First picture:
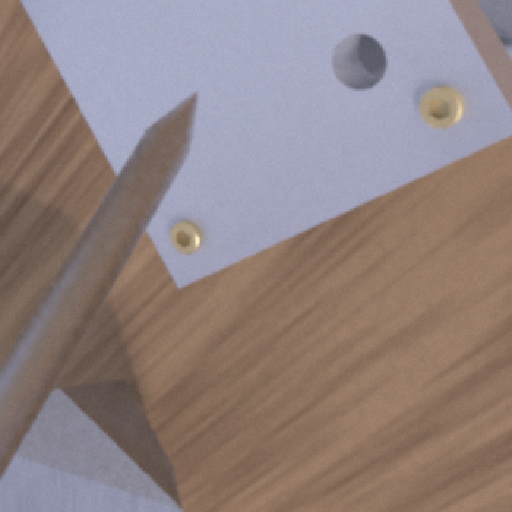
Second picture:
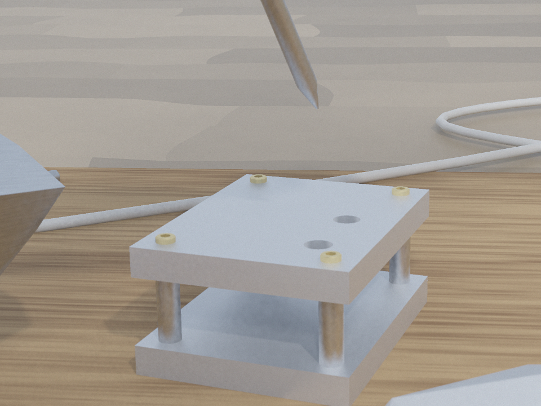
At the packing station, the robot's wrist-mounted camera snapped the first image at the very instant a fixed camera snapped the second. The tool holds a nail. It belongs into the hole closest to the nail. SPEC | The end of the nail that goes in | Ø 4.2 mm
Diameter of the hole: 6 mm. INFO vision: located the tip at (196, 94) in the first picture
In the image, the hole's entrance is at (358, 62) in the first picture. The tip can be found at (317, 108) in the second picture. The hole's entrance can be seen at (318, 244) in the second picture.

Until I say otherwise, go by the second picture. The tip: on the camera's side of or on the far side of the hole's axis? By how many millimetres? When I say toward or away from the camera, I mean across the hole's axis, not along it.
3.8 mm to the far side
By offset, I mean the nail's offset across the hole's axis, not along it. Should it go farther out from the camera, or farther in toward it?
Farther in toward the camera, 3.8 mm.
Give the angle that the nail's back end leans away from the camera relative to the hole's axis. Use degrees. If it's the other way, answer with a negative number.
-21.2
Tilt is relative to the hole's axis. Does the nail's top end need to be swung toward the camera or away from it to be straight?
The top end needs to be swung away from the camera.
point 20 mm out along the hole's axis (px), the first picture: (267, 104)
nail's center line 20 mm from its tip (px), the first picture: (94, 264)
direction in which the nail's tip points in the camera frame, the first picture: [0.47, -0.72, 0.50]
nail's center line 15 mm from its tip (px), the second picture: (291, 45)
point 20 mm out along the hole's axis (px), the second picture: (317, 148)
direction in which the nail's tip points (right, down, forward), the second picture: [0.35, 0.75, 0.56]
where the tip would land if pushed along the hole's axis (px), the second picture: (318, 238)
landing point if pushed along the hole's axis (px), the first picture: (332, 38)
